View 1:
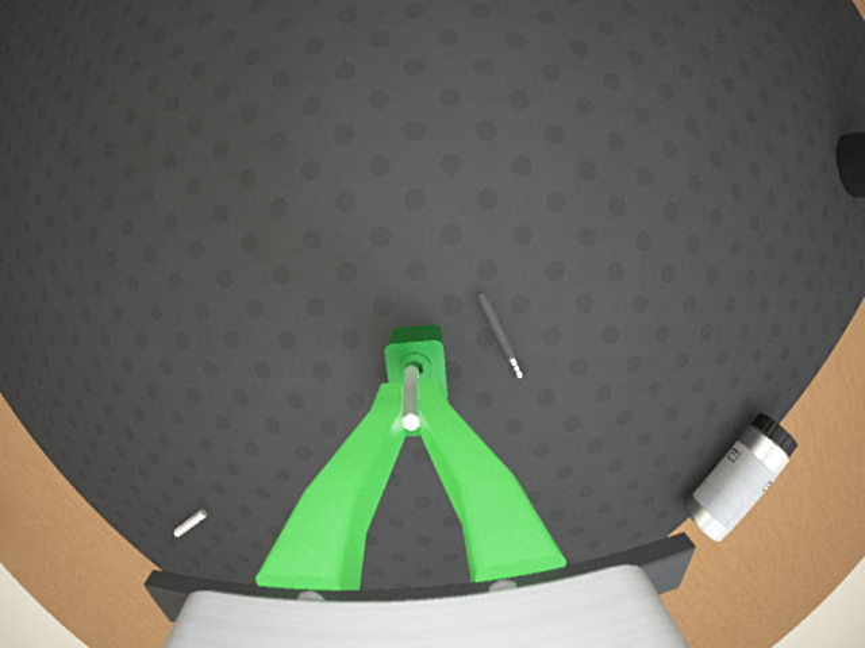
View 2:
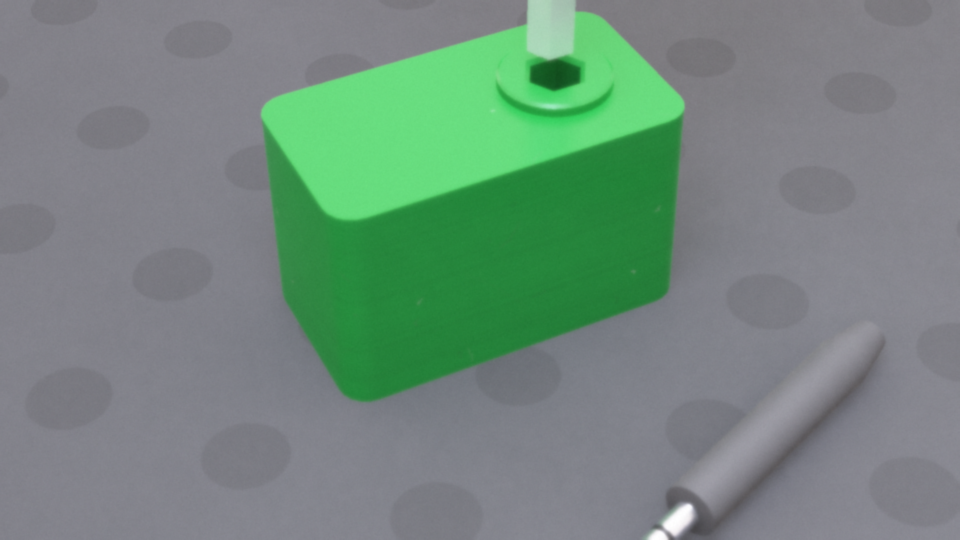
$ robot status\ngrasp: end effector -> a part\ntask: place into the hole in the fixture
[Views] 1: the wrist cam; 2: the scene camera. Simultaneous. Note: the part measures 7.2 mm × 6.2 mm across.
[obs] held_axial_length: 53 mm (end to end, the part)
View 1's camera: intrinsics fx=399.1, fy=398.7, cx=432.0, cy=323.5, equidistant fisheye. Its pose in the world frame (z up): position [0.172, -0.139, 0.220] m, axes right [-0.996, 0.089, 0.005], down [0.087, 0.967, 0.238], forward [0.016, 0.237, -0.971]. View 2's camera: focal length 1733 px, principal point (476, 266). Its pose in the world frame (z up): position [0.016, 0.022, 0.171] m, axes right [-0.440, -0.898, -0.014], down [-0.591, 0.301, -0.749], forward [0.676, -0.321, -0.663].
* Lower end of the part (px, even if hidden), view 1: (411, 371)
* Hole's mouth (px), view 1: (415, 369)
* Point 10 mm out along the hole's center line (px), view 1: (414, 376)
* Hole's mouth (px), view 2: (555, 71)
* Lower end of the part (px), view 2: (550, 46)
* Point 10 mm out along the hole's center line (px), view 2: (556, 9)
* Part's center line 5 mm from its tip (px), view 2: (551, 15)
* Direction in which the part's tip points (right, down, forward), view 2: [0.00, 0.72, 0.69]
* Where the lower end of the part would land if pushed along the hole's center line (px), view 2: (550, 65)
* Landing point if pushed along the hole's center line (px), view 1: (411, 369)

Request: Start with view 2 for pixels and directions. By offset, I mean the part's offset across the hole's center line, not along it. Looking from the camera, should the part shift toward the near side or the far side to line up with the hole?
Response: Near side

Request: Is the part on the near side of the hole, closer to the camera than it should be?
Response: No

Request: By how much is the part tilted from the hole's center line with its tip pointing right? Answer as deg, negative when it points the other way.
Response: -1

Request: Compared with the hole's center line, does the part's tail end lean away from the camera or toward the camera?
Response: Toward

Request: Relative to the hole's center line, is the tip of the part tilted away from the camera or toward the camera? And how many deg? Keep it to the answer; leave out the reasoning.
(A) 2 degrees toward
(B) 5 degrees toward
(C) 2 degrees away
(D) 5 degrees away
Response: C
